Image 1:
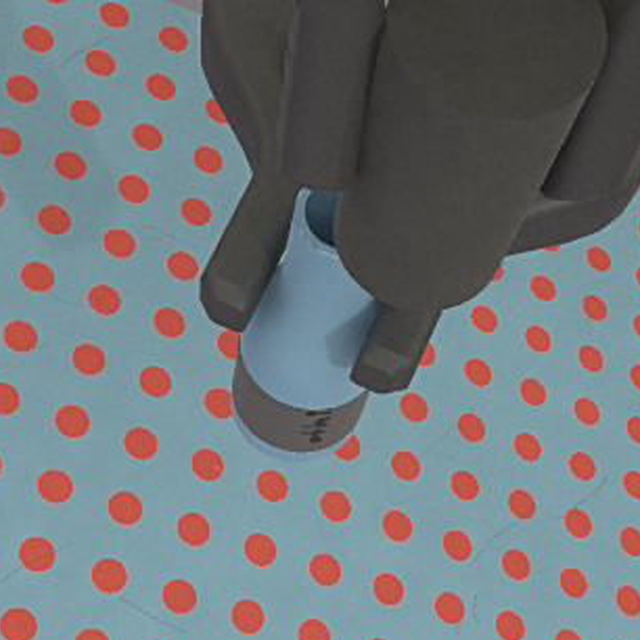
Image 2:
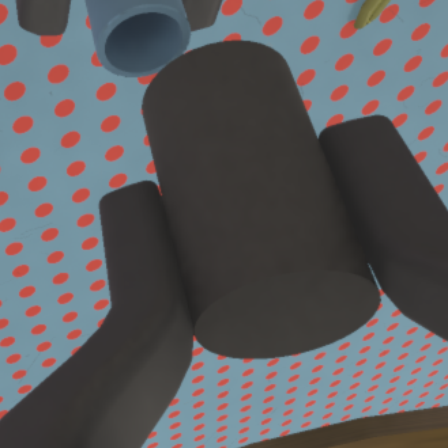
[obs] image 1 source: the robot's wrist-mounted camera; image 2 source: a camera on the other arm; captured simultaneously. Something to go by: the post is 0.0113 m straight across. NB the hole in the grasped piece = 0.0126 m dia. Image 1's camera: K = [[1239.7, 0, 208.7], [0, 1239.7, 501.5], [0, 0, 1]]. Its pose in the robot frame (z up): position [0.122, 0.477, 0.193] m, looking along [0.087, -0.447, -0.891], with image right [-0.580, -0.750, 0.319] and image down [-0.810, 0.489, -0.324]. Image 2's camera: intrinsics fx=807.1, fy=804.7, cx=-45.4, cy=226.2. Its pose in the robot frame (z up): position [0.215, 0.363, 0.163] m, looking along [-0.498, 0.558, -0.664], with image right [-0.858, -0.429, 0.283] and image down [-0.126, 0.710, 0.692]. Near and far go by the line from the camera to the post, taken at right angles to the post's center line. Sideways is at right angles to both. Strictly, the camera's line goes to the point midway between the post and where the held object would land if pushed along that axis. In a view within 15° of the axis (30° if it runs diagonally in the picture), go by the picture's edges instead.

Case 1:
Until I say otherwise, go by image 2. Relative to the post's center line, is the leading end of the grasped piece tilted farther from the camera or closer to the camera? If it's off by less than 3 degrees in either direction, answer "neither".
neither
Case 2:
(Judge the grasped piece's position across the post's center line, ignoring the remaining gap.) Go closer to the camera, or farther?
Closer.
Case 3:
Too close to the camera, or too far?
Too far.
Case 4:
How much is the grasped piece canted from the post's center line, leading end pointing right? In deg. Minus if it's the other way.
1
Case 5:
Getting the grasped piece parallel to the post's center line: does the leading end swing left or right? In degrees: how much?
Left, 1 degree
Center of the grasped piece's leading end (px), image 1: (418, 236)
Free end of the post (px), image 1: (347, 213)
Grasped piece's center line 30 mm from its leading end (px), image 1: (494, 32)
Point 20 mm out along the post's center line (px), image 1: (381, 90)
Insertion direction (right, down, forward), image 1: [-0.05, 0.34, 0.94]
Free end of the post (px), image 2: (143, 43)
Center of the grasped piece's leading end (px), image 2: (214, 94)
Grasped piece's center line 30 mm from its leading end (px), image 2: (283, 312)
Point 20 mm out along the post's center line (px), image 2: (177, 168)
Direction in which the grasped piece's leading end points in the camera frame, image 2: [-0.03, -0.81, 0.59]
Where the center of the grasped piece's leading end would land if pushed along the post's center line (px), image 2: (203, 62)
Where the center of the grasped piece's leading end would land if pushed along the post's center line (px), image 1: (406, 266)
